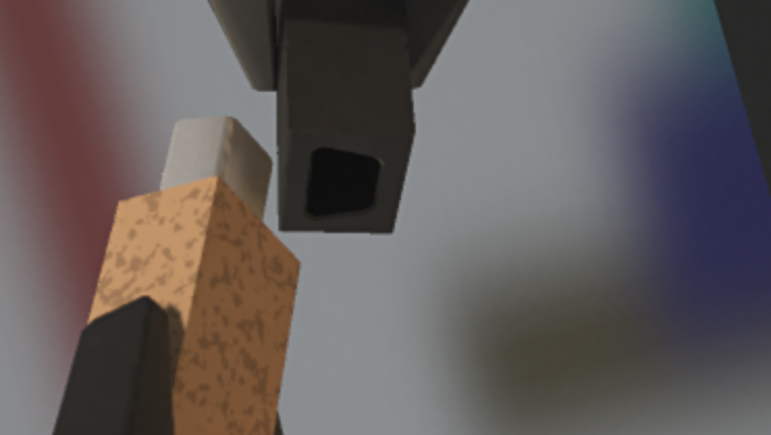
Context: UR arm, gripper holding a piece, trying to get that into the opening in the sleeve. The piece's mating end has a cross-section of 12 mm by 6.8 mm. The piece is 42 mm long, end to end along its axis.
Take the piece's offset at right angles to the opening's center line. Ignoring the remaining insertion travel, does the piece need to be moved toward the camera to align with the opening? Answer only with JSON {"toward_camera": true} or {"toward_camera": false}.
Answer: {"toward_camera": false}

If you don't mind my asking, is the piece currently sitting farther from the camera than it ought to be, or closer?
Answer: closer

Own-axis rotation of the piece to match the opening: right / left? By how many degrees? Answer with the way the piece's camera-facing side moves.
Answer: 34.7° right

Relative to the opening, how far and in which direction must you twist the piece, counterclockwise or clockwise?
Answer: Twist it 34.7° clockwise.

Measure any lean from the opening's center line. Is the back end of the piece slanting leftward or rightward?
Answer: It slants leftward.

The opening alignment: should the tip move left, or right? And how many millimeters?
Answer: 12.6 mm right

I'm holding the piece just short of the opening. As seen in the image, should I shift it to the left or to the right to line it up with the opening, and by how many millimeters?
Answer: To the right, 12.6 mm

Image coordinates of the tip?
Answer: (229, 145)

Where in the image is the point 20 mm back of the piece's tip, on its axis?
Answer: (197, 301)

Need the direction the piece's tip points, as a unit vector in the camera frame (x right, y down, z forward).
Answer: [0.13, -0.84, 0.52]

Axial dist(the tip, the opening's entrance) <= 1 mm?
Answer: Yes

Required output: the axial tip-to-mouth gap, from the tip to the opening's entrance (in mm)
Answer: 0.9

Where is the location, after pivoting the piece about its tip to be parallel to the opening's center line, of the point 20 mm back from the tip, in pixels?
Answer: (228, 300)

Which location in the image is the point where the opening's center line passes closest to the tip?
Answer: (344, 192)

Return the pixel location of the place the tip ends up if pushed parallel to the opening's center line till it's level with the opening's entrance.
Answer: (229, 139)
